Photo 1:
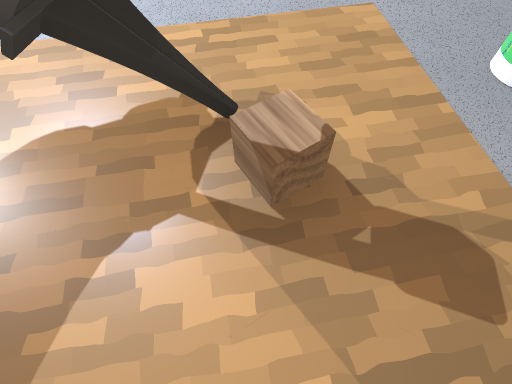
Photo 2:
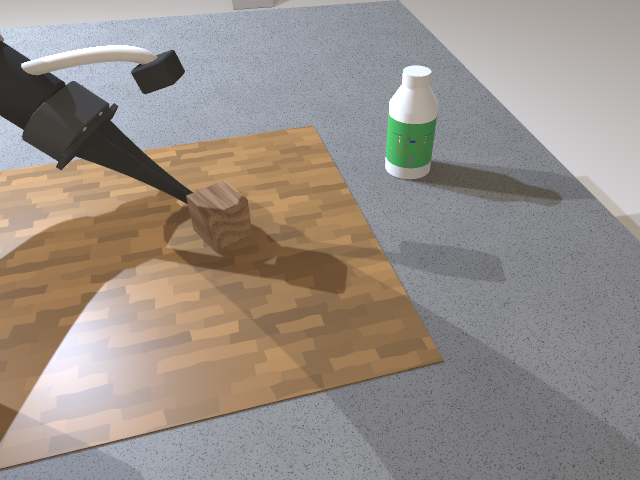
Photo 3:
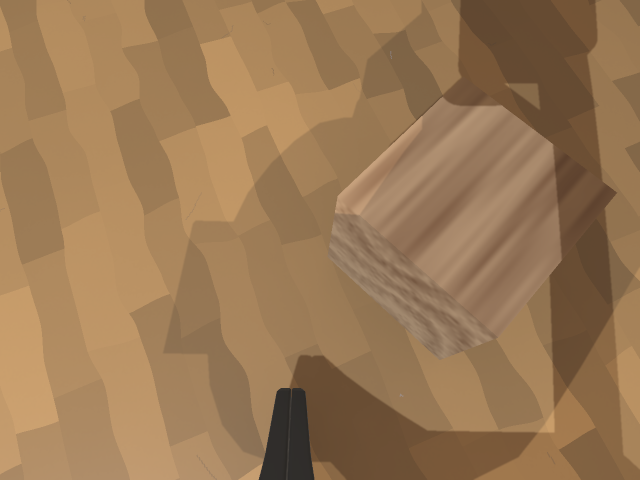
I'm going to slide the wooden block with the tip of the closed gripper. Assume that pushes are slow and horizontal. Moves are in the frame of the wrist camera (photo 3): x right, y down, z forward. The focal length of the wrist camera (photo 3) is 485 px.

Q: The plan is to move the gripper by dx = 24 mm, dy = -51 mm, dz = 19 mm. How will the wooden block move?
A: It slides, and turns clockwise by about 35° (seen from above).

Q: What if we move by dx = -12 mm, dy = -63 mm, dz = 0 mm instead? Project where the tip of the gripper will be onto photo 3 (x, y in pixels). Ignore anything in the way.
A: (244, 158)

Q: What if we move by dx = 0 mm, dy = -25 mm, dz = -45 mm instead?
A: (275, 339)
